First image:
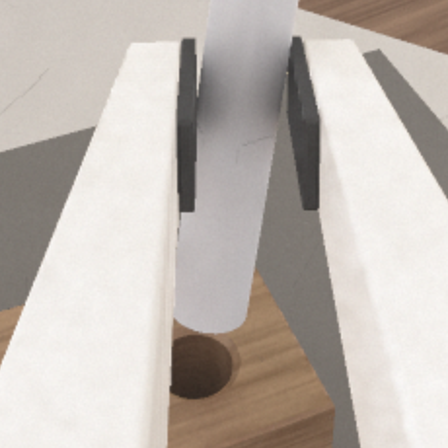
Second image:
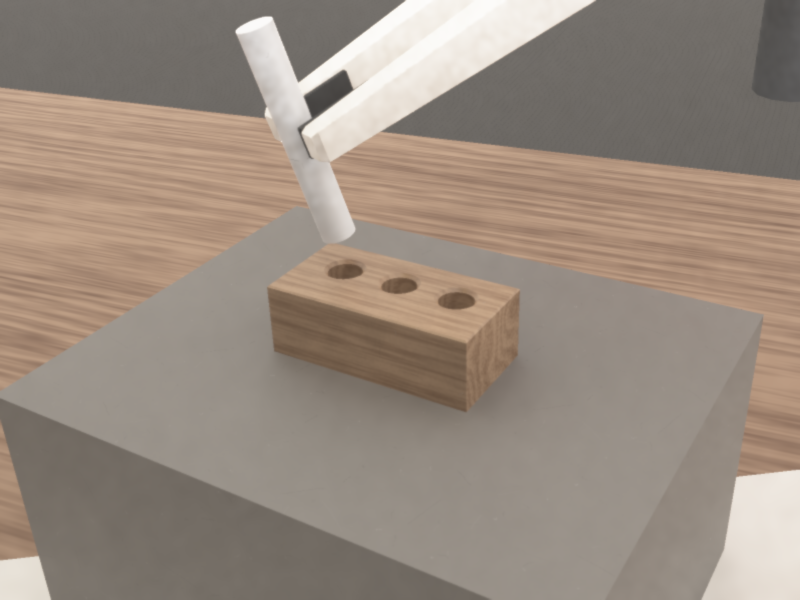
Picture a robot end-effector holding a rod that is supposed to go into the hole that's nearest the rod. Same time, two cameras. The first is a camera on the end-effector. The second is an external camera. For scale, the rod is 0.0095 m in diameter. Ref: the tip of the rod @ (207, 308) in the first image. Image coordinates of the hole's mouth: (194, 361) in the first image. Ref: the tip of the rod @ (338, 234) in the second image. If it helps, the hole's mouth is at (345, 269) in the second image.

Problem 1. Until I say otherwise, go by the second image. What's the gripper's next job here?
Swing the rod's top 16° right, pivoting on its tip. Shift the rod 1.1 mm right and 1.6 mm closer to the camera. Then push it straight in.
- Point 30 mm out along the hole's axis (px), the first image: (188, 193)
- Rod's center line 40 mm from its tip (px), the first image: (253, 6)
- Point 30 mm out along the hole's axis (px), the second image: (338, 168)
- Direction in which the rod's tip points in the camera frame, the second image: [0.31, 0.81, 0.50]
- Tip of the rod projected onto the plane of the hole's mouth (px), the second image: (341, 266)
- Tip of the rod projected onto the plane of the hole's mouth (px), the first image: (209, 360)
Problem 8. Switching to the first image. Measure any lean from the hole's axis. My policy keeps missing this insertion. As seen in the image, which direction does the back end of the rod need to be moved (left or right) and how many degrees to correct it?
Left, 8 degrees
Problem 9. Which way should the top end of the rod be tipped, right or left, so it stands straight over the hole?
It should be tipped left.
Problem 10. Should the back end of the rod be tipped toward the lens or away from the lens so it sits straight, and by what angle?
Toward the lens, 14°
